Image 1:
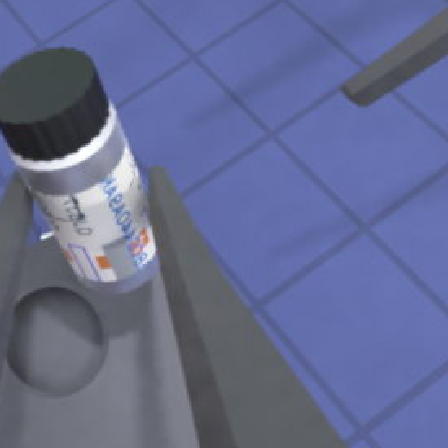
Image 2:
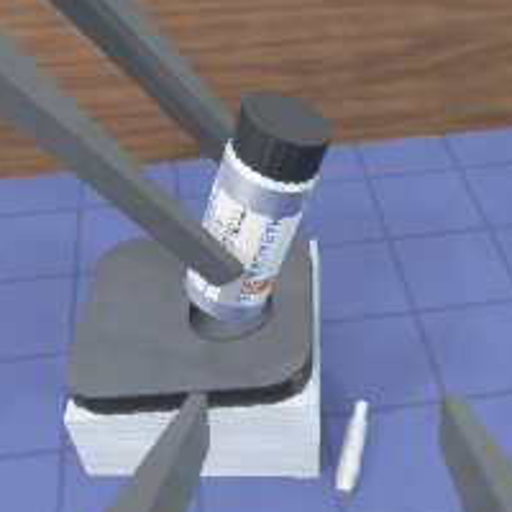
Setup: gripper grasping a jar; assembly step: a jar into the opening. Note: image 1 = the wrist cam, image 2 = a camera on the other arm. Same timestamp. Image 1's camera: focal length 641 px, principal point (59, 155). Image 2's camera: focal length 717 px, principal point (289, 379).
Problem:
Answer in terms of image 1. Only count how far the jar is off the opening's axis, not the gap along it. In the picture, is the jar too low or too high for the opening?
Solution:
It's too high in the picture.
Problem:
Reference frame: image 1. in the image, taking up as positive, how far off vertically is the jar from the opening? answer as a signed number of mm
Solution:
+19.1 mm
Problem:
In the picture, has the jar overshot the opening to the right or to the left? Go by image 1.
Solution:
It has overshot to the right.
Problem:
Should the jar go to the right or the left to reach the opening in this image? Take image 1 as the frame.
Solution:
The left
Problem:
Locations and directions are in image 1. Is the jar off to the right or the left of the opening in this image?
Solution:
The right
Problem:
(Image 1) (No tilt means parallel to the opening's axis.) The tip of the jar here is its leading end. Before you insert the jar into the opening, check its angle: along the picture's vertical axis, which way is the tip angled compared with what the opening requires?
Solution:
Down
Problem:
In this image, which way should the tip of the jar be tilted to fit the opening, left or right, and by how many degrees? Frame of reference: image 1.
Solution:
Left, 13 degrees
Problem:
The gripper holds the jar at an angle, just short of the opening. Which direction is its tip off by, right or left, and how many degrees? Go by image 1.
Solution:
Right, 13 degrees
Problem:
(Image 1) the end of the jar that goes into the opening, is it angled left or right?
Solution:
right
